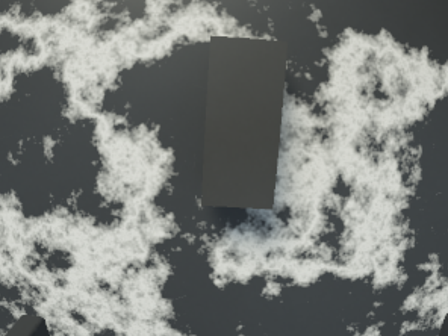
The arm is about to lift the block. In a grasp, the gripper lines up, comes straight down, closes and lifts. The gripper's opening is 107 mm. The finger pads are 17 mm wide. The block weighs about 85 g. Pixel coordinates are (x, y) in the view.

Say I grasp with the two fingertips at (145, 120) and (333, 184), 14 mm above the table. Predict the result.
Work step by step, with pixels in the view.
Way in: clear.
The fingers overlap it by 19 mm from their tips.
Width at the pads: 41 mm
Once gripped, the pads press on it about 5° from head-on.
Weight: about 85 g
Center of mass: (242, 122), 15 mm horizontally from the middle of where it's gripped
The pads can hold that.
Answer: It's held firmly, and lifts cleanly.
